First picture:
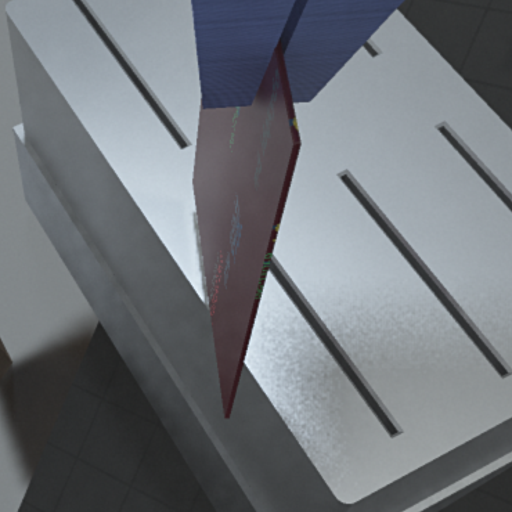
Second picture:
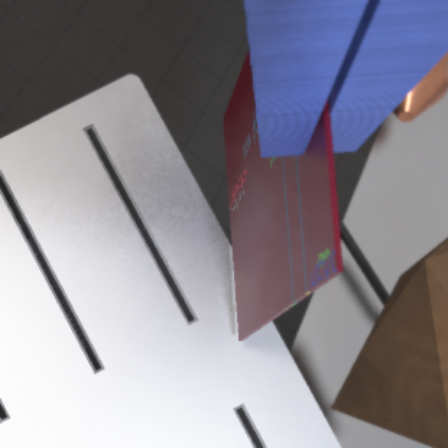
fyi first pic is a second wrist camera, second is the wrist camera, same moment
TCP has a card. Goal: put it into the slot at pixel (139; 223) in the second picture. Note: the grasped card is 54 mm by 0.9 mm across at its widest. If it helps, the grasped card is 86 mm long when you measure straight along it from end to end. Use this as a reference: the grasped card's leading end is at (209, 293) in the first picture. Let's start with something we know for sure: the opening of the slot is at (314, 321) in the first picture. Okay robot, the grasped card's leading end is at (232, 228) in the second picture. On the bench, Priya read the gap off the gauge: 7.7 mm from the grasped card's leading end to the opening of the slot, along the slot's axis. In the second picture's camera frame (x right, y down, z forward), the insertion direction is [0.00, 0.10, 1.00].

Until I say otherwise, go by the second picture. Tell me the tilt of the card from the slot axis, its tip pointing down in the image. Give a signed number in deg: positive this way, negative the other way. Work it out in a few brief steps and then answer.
Tip at (232, 228)
50 mm back along its center line: (273, 161)
If it were straight, that would be at (273, 161)
The difference has a component of 0.0 px up in the image
At about 5.42 px/mm, that's 0.0 / 5.42 = 0.0 mm
Its back end leans asin(0.0 / 50) = 0° that way
Answer: 0

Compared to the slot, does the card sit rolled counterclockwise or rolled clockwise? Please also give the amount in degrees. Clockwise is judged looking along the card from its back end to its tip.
Clockwise, 24°

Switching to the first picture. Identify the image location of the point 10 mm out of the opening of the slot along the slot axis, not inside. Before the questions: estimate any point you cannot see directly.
(323, 299)

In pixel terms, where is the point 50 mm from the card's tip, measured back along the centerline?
(233, 142)

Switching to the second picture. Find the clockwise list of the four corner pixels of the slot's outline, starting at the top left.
(87, 132), (93, 129), (193, 316), (187, 319)

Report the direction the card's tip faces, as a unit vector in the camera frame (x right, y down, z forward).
[0.00, 0.10, 1.00]

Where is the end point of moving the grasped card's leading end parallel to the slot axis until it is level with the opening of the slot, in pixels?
(227, 236)

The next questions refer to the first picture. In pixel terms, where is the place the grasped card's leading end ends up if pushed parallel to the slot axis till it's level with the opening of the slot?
(206, 311)
